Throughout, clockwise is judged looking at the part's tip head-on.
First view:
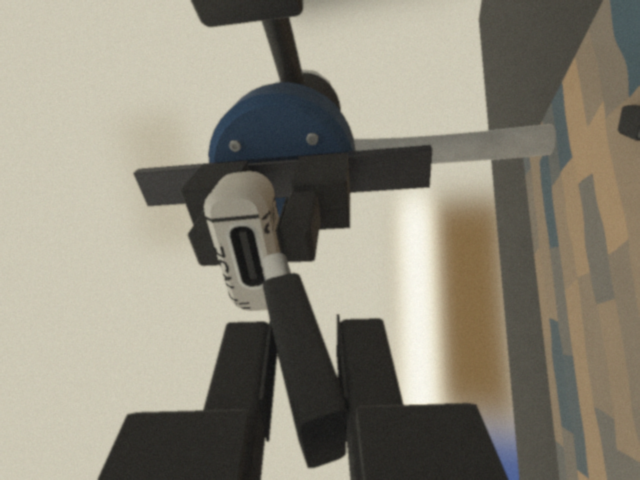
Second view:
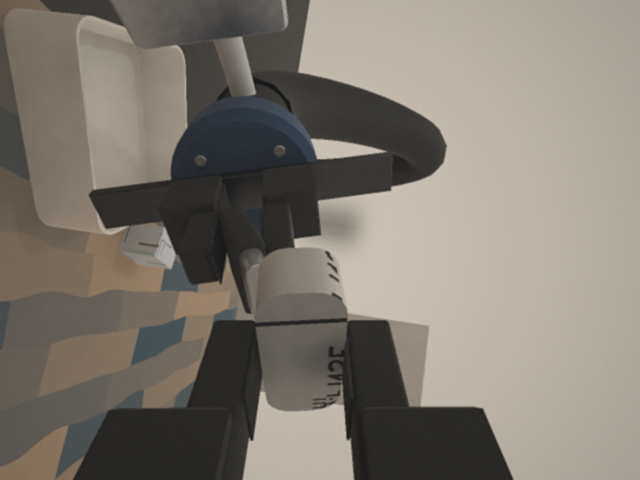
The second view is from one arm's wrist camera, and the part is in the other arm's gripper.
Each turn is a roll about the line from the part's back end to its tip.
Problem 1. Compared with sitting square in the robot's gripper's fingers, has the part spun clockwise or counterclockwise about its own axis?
Clockwise
